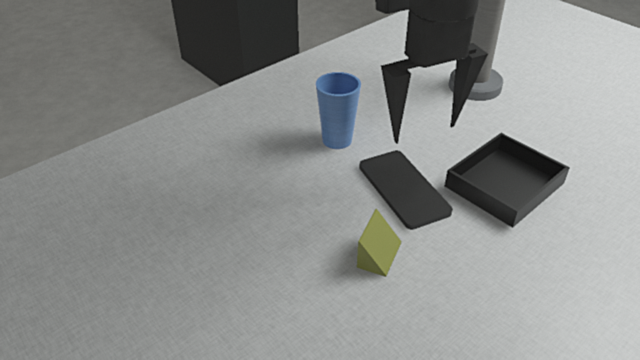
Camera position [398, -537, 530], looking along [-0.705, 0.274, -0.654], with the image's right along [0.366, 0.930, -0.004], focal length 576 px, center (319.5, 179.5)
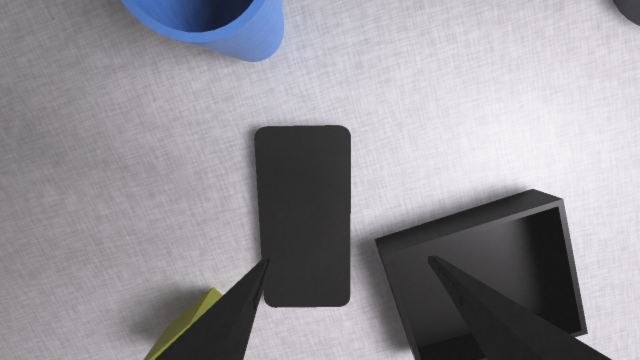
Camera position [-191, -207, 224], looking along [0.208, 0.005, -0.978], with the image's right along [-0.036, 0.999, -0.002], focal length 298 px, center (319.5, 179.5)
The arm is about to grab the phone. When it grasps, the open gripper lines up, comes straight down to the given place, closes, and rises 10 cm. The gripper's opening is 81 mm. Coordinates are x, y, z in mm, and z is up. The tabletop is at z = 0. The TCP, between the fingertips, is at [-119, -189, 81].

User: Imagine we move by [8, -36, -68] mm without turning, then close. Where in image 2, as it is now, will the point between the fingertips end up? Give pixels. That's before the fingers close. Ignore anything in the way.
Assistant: [291, 225]

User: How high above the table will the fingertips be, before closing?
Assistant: 13 mm

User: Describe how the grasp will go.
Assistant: The fingers miss it, and close on air.

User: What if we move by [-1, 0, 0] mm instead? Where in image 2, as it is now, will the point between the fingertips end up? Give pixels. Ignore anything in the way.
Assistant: [349, 258]

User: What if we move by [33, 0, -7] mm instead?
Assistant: [345, 309]
